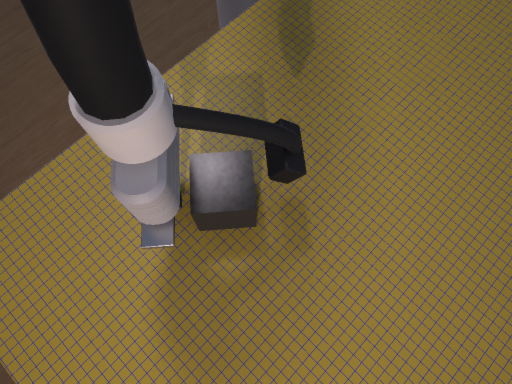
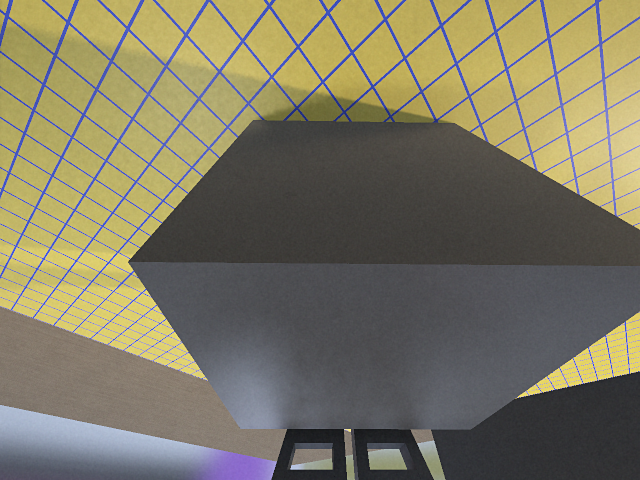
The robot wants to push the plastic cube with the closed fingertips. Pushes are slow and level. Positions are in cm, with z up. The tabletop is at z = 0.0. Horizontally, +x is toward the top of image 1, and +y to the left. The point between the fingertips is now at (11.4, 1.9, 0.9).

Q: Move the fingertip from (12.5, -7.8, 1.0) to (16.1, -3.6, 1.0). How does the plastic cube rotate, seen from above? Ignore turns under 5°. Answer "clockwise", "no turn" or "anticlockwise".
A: anticlockwise
